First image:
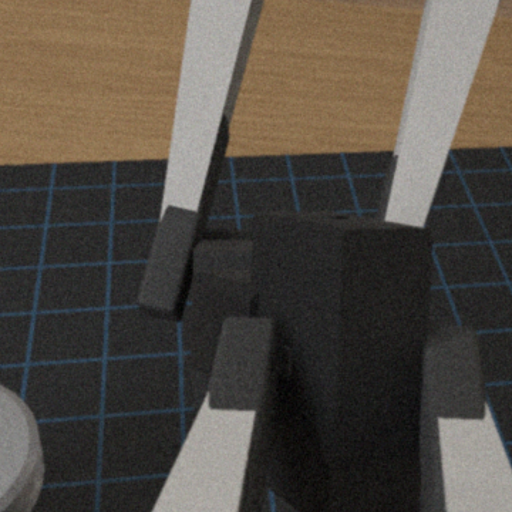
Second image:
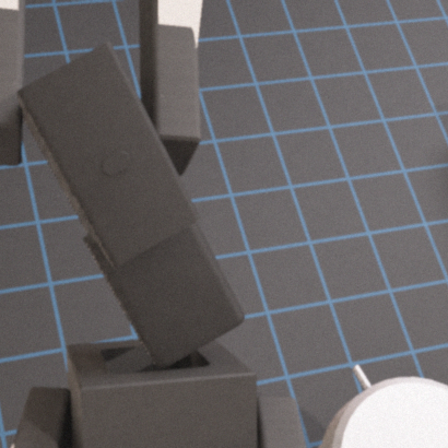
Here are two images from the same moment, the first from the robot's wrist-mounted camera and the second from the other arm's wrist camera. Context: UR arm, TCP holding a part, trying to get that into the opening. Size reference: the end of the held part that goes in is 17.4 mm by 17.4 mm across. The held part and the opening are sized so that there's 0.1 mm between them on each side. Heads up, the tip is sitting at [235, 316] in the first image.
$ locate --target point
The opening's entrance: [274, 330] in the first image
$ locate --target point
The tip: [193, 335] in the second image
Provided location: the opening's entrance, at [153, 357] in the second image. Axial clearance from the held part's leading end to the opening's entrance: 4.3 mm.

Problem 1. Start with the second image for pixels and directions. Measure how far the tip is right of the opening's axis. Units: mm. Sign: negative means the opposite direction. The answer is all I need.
+7.4
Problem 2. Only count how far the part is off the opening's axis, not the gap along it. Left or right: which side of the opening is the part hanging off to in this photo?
right
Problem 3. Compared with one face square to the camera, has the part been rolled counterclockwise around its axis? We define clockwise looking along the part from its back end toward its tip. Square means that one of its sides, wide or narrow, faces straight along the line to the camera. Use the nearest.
yes
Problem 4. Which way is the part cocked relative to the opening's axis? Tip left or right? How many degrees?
right, 26°
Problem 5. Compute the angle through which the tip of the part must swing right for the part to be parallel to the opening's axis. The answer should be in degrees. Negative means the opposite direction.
-26
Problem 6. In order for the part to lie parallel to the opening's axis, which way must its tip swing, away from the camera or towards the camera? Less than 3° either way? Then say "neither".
towards
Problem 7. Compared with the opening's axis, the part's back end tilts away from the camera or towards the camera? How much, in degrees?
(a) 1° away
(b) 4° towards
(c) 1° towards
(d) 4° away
b
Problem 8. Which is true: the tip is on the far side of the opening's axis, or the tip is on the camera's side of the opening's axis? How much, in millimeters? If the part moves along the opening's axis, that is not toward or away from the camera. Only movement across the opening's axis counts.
camera's side, 1.8 mm
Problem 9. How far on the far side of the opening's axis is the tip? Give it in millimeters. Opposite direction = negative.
-1.8
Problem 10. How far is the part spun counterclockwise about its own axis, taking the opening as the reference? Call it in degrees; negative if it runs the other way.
-2
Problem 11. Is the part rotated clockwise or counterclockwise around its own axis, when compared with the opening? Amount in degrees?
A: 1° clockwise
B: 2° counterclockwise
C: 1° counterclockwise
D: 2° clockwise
D
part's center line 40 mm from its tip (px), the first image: [352, 367]
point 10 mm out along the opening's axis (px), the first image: [274, 340]
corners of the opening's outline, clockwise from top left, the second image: [98, 349], [188, 342], [213, 366], [111, 375]
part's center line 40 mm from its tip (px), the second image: [82, 128]
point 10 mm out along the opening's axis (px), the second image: [151, 303]
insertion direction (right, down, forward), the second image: [0.03, 0.97, 0.23]
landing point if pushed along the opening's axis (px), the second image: [194, 358]
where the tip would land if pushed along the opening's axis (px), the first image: [236, 312]
